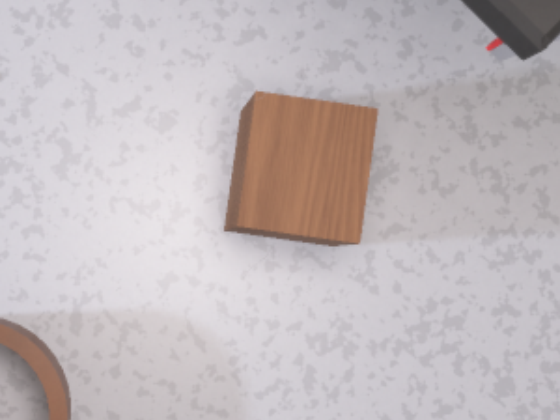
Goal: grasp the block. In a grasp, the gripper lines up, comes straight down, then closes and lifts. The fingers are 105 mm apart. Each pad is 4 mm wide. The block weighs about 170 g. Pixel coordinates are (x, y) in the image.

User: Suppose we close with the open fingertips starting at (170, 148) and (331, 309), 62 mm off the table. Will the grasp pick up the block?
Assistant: No.
